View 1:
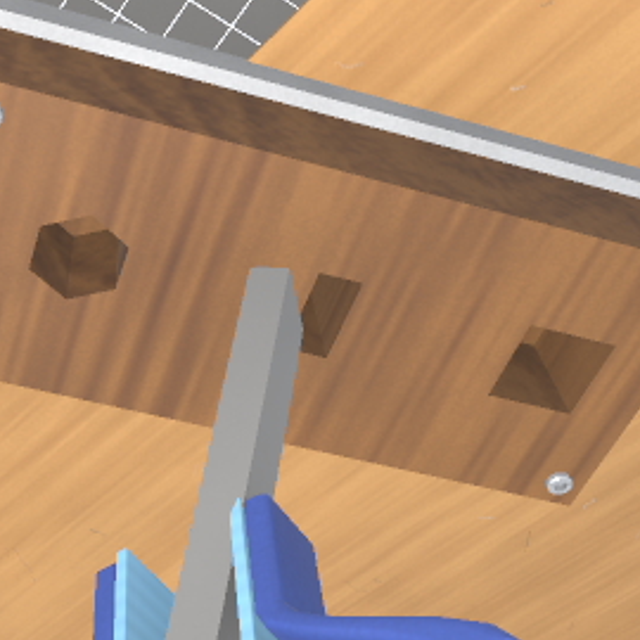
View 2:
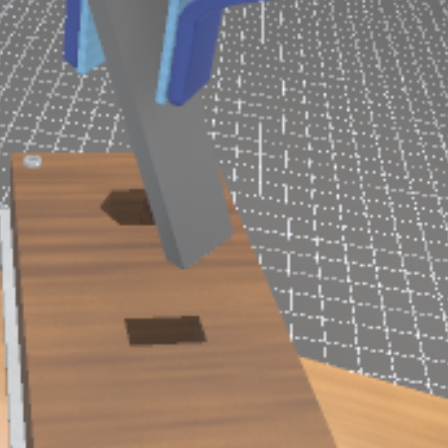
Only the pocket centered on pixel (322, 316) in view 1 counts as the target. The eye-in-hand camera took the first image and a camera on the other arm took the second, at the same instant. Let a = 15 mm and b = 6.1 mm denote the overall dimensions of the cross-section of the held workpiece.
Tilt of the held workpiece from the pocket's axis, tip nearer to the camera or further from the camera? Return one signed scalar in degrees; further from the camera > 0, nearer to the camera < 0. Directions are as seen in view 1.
-13
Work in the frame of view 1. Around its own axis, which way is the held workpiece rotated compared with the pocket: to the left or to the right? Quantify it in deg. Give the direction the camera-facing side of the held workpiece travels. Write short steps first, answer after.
Across its tip, its midline runs from [264, 294] to [291, 295]
Matched to the pocket, that would run from [265, 290] to [290, 299]
So it's rolled about 29° to the left
So: Left, 29°
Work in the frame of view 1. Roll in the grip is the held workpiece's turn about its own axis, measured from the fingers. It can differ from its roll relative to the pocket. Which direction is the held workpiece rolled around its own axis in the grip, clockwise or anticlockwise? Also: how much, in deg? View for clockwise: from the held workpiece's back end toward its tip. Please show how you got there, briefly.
Across its tip, its midline runs from [264, 294] to [291, 295]
Square in the fingers, that would run from [266, 297] to [290, 291]
So it's rolled about 21° clockwise
So: Clockwise, 21°
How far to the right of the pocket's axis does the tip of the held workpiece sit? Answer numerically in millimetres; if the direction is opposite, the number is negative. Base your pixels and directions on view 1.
-6.4
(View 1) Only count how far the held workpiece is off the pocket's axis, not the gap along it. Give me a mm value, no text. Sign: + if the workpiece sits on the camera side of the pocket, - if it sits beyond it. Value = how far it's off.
14.6
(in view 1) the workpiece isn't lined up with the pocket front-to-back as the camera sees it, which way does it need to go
back, away from the camera
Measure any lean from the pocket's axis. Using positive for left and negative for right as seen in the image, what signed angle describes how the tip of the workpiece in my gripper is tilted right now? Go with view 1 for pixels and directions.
-18°
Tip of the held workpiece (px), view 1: [278, 294]
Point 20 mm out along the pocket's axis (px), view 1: [341, 392]
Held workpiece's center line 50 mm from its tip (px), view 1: [217, 599]
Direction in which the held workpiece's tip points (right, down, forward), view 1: [0.24, -0.74, 0.63]
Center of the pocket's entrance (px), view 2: [165, 330]
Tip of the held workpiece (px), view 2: [201, 250]
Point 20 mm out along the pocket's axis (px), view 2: [178, 260]
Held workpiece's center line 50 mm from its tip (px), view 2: [144, 42]
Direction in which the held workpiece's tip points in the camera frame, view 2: [0.25, 0.82, 0.51]
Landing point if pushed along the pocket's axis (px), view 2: [193, 287]
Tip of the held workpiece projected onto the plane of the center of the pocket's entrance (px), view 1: [270, 256]
